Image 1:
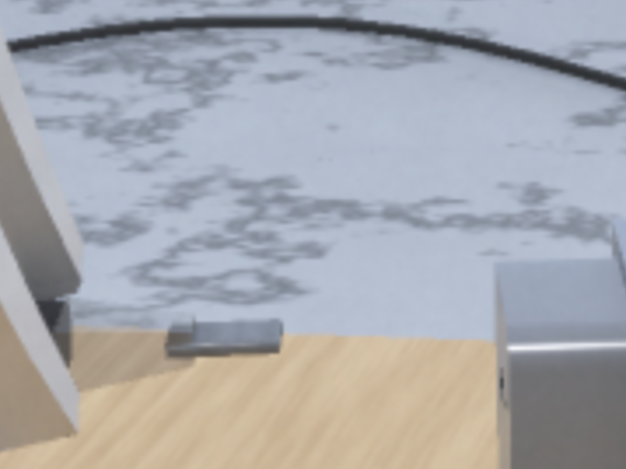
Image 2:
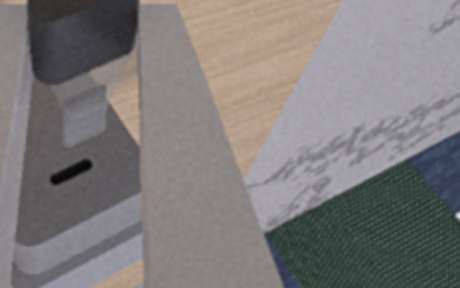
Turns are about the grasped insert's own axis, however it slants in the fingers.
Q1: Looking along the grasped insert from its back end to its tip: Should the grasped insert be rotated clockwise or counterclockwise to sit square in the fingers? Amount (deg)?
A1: 30 deg clockwise
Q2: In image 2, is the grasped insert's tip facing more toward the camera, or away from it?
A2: Away
